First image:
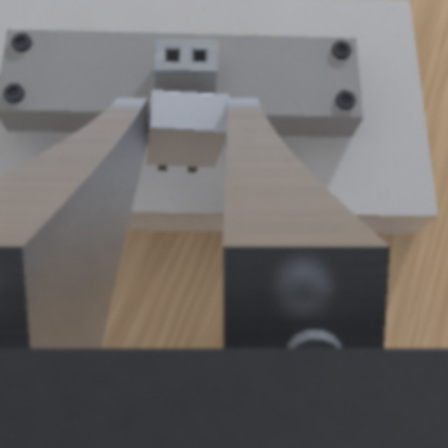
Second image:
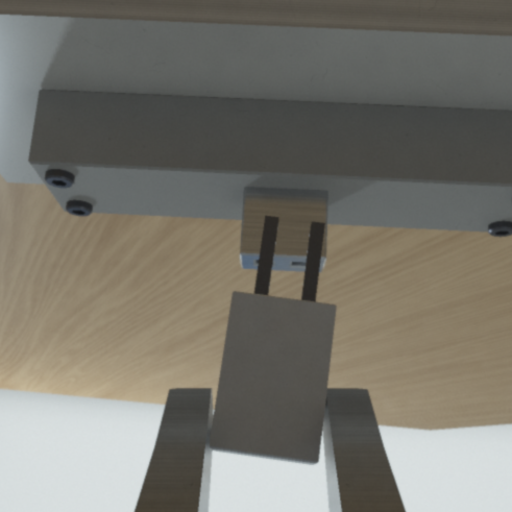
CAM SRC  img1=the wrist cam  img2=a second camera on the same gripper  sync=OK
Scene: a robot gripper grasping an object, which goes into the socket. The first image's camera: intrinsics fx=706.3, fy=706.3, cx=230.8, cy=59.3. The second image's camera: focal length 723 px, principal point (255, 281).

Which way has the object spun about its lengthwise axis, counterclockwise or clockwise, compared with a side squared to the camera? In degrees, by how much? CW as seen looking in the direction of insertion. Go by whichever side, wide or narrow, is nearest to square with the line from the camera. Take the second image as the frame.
0°
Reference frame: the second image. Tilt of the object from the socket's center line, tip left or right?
Right
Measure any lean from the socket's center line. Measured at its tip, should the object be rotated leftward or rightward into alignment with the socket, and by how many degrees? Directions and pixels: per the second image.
Leftward, 5°
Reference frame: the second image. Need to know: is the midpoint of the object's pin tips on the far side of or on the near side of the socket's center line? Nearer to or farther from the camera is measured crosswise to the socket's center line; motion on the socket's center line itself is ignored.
Near side
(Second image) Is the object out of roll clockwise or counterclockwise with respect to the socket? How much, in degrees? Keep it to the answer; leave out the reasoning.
0°
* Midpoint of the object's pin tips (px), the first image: (177, 167)
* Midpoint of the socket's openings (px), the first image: (186, 55)
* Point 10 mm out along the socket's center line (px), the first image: (185, 39)
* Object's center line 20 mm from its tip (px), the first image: (182, 142)
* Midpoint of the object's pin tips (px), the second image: (294, 221)
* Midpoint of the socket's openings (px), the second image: (282, 264)
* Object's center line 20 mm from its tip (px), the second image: (279, 333)
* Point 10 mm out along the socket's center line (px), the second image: (280, 307)
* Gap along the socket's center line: 3.2 mm
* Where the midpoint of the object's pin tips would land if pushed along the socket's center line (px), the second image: (295, 204)
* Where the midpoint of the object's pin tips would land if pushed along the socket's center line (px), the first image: (177, 171)
